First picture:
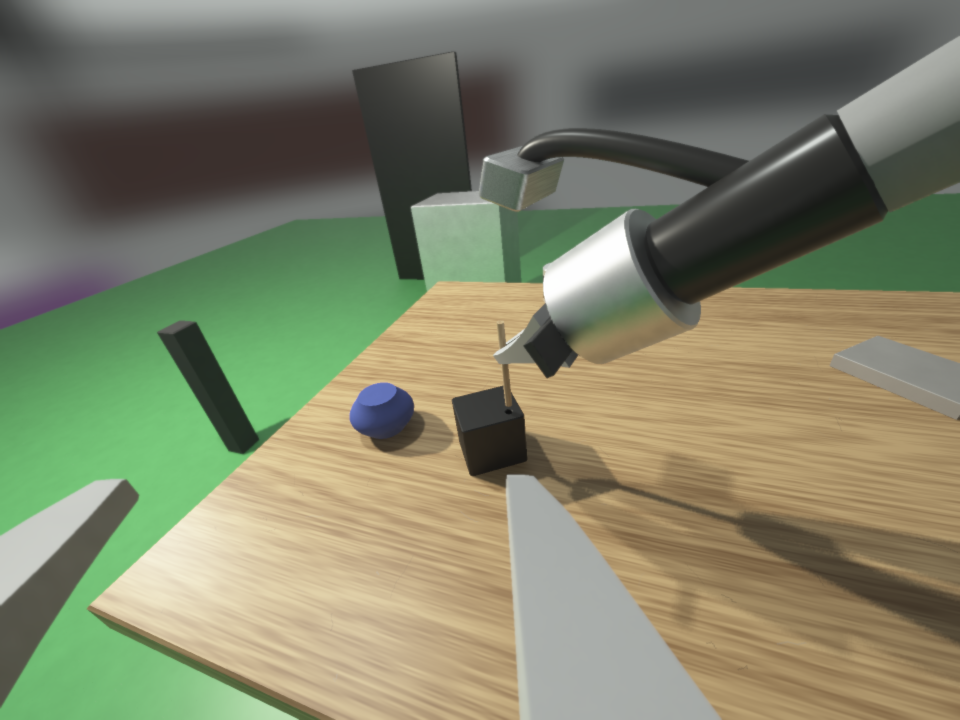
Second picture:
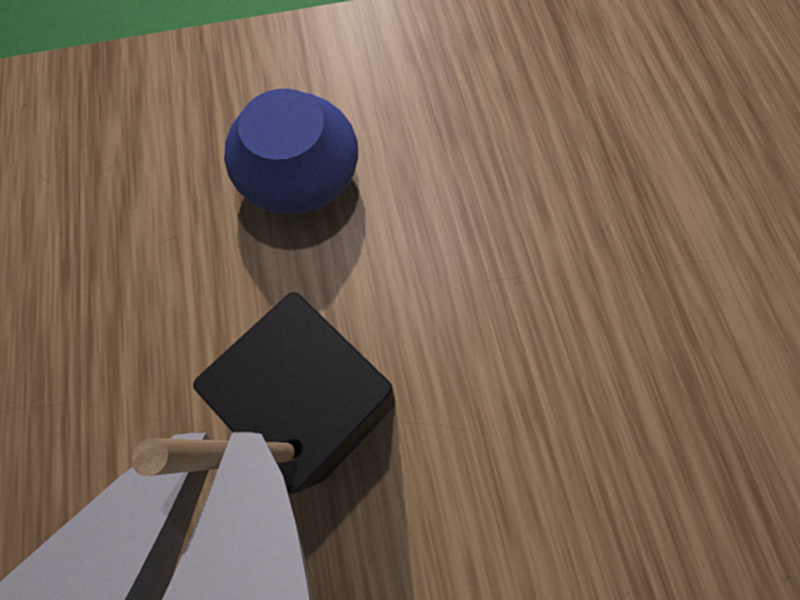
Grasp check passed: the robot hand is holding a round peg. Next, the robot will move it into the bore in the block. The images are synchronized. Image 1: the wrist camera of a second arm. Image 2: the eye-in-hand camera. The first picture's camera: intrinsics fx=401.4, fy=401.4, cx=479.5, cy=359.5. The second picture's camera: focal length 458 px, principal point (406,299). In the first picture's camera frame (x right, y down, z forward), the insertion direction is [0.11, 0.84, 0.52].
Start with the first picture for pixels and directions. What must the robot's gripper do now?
Shift the round peg 1 mm to the far side. Then slide it straight in.
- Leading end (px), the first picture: (508,404)
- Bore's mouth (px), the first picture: (508,411)
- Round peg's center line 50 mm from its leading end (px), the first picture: (503,349)
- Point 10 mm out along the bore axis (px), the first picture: (507,401)
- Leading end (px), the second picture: (285,452)
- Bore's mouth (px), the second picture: (292,449)
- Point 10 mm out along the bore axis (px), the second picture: (284,449)
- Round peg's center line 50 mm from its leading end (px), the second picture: (213,454)
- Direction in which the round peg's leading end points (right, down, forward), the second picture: [0.02, 0.31, 0.95]
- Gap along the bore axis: 8 mm
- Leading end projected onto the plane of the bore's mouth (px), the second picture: (291,452)
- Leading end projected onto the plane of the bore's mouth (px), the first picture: (509,412)
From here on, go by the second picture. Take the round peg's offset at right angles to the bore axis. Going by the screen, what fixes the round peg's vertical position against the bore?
Bring it higher
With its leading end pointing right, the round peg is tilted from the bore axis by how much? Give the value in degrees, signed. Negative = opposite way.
1.4
